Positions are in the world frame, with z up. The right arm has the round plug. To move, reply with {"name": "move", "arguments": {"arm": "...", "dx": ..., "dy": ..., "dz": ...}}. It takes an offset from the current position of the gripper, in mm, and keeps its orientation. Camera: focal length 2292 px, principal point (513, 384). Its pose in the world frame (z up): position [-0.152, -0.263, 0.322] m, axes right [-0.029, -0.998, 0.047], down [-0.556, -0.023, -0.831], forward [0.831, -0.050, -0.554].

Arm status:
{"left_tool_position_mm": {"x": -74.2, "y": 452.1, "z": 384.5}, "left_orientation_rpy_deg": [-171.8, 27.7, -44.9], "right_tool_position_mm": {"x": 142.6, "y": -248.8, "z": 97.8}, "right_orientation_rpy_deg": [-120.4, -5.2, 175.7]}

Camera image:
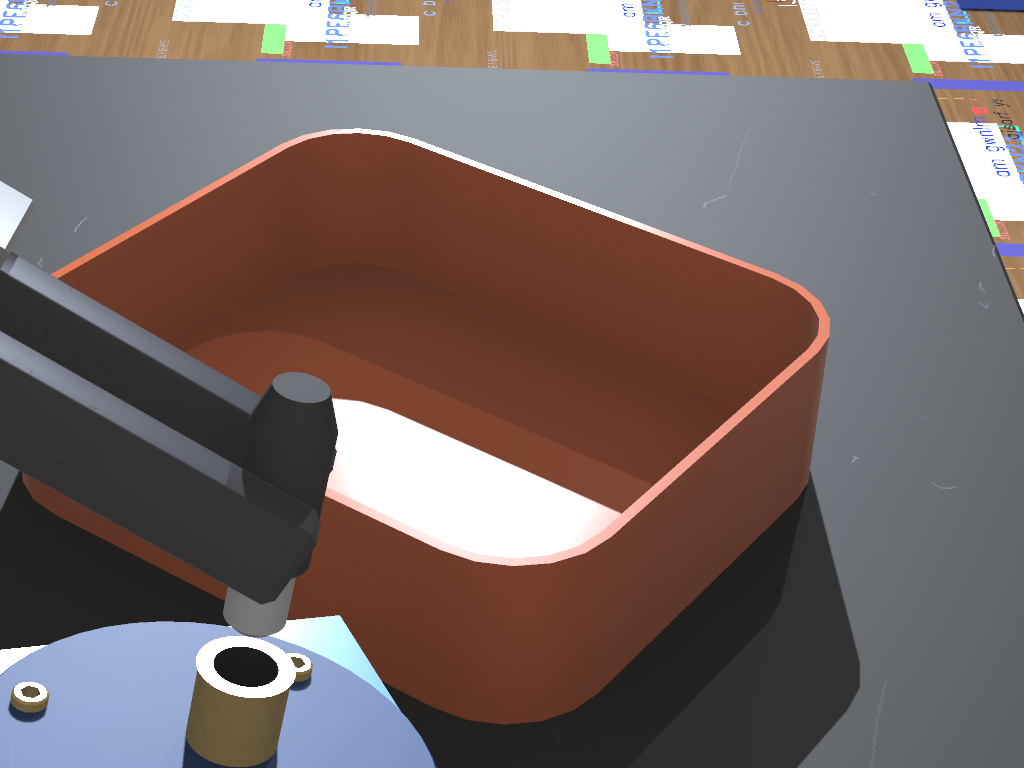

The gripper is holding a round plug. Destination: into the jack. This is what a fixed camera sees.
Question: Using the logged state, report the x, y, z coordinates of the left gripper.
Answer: {"x": -74.2, "y": 452.1, "z": 384.5}

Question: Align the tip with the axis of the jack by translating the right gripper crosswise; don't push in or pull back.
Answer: {"name": "move", "arguments": {"arm": "right", "dx": 0.0, "dy": -0.2, "dz": 0.0}}
